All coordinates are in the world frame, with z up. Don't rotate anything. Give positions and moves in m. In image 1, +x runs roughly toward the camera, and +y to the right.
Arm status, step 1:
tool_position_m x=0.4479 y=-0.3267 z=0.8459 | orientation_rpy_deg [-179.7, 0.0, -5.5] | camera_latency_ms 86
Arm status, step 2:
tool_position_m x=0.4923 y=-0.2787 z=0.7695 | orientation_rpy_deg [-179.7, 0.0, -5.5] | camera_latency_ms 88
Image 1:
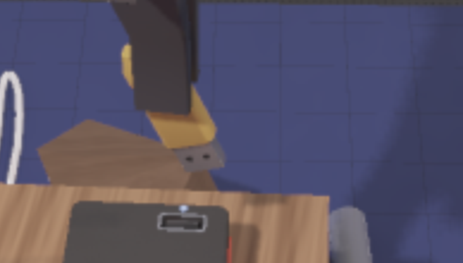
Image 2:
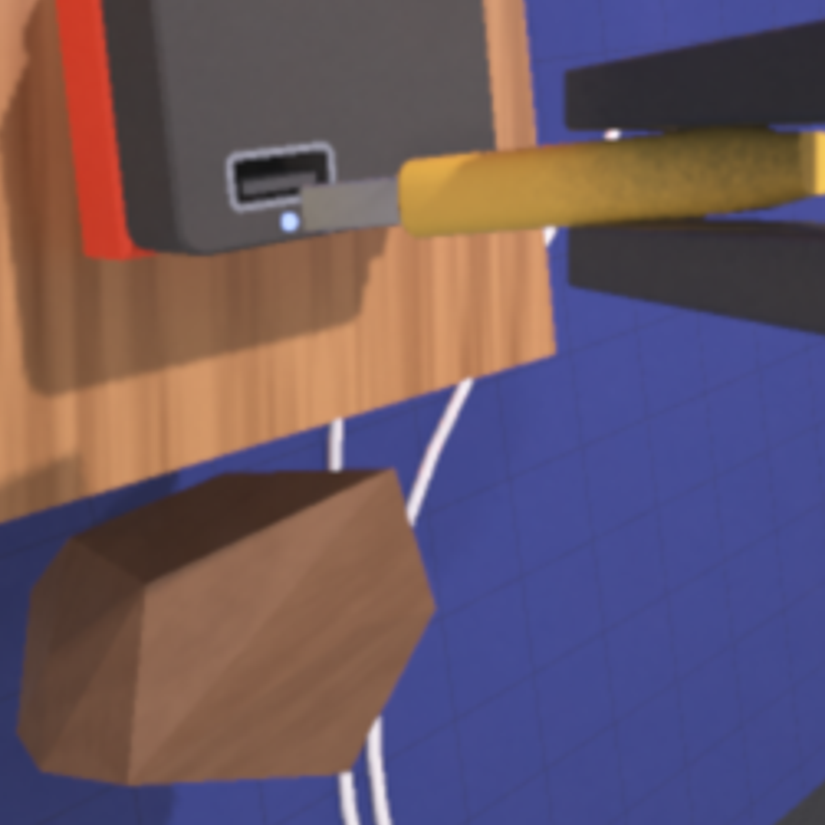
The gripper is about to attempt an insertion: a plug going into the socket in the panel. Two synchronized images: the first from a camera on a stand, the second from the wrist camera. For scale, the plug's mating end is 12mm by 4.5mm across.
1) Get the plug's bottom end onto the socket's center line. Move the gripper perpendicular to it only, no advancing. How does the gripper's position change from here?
x=0.0024 y=-0.0071 z=0.0000
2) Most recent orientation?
[-179.7, 0.0, -5.5]
